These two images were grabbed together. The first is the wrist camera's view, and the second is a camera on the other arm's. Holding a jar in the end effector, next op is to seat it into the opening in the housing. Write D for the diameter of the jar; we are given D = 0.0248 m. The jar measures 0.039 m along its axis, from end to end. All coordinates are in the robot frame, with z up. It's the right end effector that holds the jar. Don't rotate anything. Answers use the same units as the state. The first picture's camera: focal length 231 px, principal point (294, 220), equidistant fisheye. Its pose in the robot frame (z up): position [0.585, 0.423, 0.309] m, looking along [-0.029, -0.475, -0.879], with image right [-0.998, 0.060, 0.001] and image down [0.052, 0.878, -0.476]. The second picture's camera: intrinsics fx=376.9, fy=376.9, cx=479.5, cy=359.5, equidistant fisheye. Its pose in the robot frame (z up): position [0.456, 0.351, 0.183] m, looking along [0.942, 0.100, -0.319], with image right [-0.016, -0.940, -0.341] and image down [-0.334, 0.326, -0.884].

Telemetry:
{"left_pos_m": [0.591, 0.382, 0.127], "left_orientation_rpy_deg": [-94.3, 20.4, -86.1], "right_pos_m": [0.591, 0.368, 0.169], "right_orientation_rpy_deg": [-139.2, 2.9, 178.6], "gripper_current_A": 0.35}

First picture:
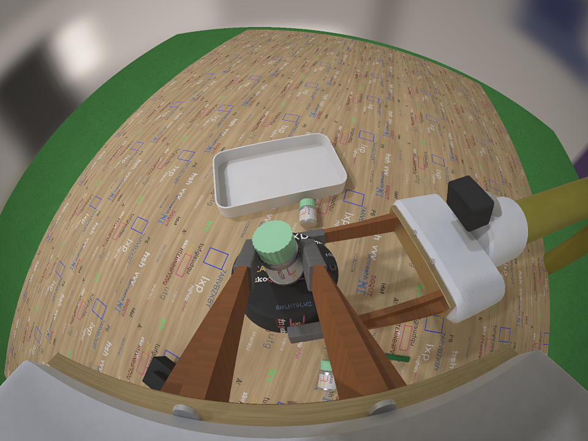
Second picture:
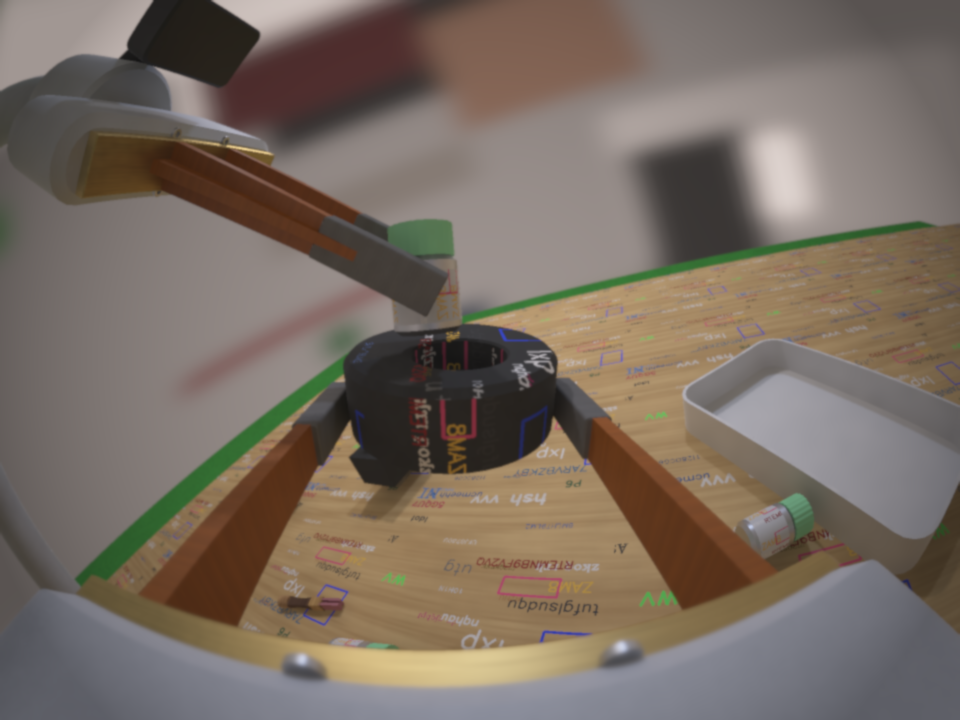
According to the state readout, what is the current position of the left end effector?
[0.591, 0.382, 0.127]

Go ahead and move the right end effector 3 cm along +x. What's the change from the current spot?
[0.030, 0.000, 0.000]
